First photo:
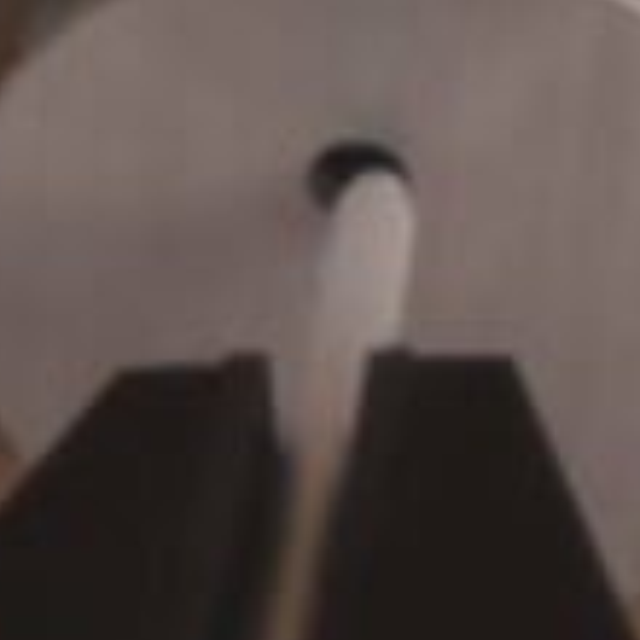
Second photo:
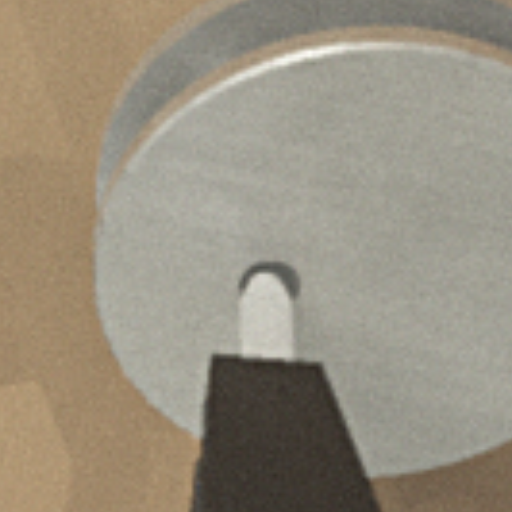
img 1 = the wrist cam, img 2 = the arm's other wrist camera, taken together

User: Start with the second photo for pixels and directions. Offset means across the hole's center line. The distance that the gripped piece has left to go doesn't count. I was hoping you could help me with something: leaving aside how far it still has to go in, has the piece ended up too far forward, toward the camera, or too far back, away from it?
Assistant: forward
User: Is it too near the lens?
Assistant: Yes
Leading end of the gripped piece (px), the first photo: (377, 192)
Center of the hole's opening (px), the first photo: (357, 183)
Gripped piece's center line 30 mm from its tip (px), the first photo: (299, 596)
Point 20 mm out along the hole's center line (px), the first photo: (286, 437)
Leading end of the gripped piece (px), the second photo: (264, 285)
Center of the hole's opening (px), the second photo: (270, 285)
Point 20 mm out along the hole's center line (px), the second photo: (283, 446)
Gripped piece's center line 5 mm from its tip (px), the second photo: (266, 320)
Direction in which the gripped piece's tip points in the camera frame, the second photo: [0.00, -0.40, 0.92]
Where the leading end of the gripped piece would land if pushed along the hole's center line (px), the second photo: (263, 272)
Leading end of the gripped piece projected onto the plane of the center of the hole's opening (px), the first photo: (382, 172)
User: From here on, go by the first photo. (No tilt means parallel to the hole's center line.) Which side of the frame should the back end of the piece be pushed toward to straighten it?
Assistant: Left
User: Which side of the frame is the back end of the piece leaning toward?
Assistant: Right
